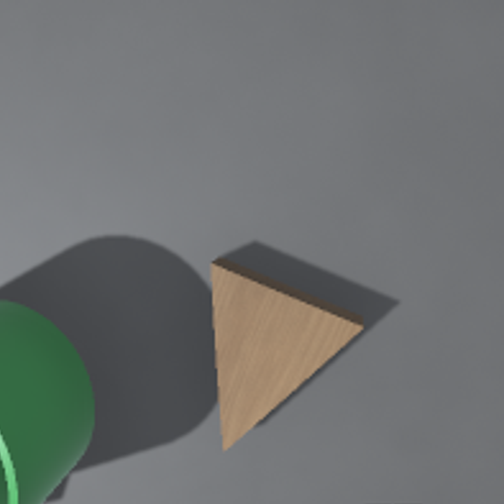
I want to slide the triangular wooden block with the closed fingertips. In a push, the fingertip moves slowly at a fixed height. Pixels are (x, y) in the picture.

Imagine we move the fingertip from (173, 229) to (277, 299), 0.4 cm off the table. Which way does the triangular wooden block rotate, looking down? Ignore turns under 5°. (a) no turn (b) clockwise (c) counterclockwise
b
